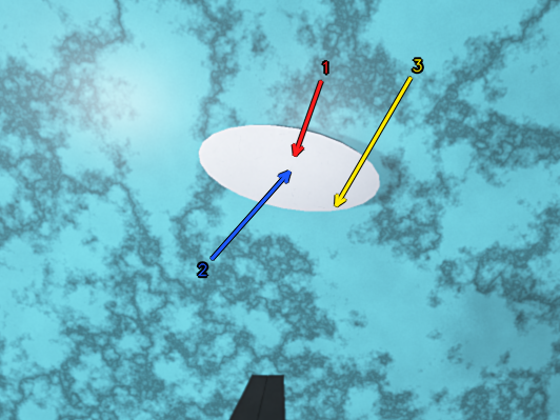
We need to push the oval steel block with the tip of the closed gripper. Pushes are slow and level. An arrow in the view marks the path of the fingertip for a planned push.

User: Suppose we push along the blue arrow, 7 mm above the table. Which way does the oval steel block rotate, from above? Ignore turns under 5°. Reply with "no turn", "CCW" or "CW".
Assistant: no turn
